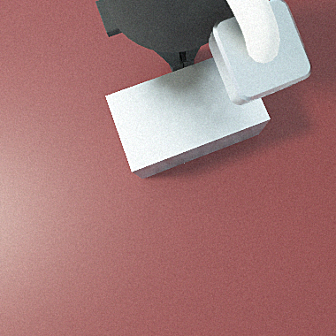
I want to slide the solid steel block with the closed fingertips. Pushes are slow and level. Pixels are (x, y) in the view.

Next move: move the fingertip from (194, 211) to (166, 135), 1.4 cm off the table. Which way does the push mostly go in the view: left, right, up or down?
up

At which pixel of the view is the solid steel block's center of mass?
(188, 116)

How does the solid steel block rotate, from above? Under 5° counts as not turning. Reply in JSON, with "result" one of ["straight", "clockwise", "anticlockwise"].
{"result": "clockwise"}
